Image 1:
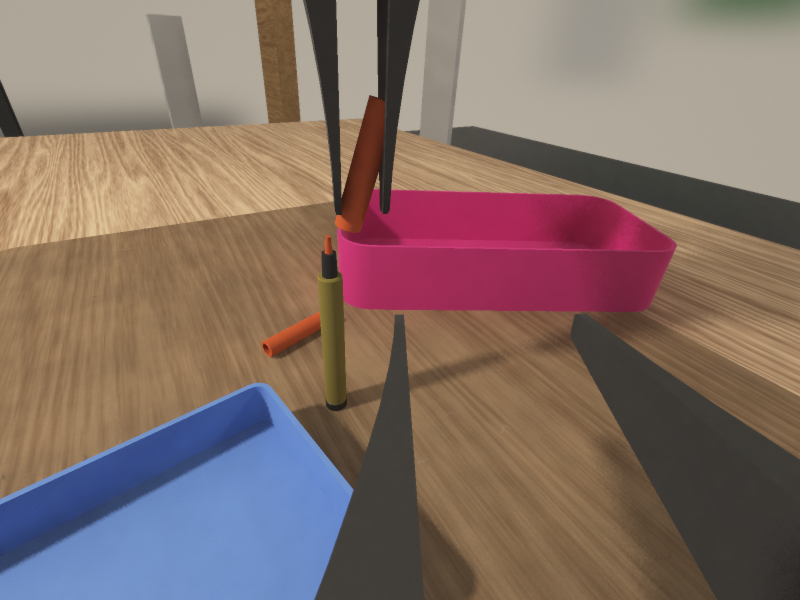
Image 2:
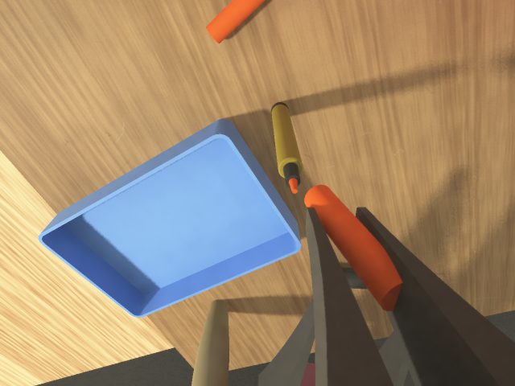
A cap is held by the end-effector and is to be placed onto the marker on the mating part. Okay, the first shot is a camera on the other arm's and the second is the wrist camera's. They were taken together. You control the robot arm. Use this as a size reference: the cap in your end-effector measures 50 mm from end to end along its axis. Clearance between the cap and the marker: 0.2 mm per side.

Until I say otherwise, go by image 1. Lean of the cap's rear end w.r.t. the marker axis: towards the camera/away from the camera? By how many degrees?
away, 1°
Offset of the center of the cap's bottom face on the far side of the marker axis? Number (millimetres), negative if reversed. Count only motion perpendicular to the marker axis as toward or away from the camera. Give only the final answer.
0.4
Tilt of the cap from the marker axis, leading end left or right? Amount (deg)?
left, 16°
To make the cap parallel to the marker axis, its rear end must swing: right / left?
left
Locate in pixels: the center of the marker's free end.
(327, 236)
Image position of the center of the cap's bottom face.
(347, 227)
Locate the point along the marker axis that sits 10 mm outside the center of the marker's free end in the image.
(326, 213)
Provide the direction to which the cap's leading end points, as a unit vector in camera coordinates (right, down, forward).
[-0.32, 0.83, 0.45]
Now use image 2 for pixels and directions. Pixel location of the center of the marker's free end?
(294, 191)
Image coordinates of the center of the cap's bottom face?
(317, 196)
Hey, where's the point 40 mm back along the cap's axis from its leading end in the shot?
(377, 269)
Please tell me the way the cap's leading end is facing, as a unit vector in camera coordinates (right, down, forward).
[-0.29, -0.51, 0.81]
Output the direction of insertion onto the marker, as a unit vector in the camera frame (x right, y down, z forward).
[-0.01, -0.54, 0.84]
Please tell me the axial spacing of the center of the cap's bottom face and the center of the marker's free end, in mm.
3.9 mm
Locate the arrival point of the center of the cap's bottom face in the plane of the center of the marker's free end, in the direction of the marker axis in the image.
(315, 191)
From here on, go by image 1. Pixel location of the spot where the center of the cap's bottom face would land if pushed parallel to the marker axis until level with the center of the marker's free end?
(348, 235)
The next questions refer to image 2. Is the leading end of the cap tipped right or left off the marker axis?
left
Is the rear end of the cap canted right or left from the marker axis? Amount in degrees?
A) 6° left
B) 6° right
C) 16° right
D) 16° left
C
